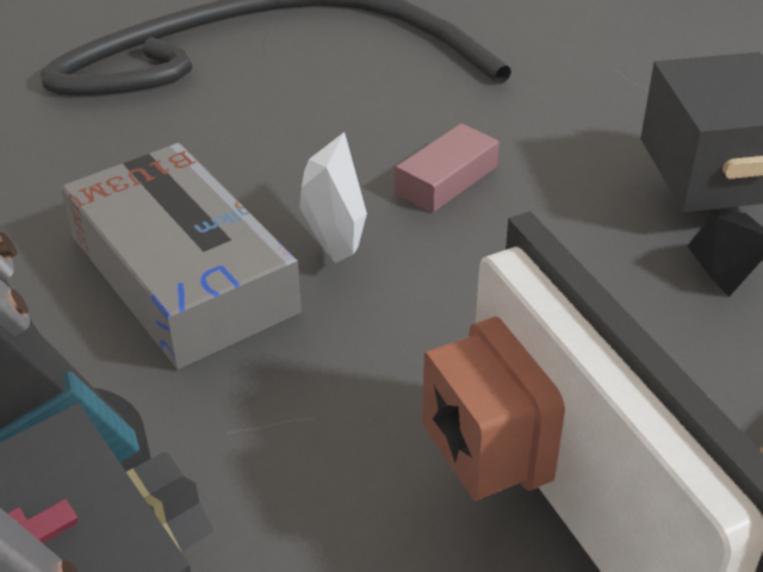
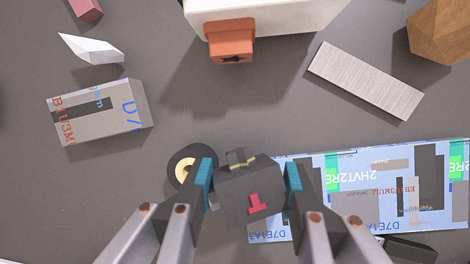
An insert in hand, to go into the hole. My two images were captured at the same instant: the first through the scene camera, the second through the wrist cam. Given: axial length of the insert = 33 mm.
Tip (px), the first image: x=188, y=493
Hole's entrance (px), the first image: x=450, y=426
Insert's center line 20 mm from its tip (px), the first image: x=77, y=558
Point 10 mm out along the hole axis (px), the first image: x=400, y=445
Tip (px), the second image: x=237, y=150
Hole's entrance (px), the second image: x=232, y=59
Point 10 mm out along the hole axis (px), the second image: x=233, y=78
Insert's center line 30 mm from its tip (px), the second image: x=252, y=201
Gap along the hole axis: 0.0486 m
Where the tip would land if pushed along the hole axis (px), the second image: x=230, y=55
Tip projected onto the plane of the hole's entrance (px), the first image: x=450, y=397
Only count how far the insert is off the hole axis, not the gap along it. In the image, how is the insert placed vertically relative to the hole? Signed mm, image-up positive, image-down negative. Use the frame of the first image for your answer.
+4.9 mm
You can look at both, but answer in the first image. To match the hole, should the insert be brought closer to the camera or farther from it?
Farther
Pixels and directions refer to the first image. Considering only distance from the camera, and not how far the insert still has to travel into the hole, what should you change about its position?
Move it farther from the camera
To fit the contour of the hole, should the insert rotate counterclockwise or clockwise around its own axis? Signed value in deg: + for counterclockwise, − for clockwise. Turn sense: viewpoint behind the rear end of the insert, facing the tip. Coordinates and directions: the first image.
12
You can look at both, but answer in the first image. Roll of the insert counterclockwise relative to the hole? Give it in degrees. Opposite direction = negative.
-12
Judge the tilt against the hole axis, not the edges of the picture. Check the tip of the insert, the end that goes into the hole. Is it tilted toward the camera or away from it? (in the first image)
Away from it
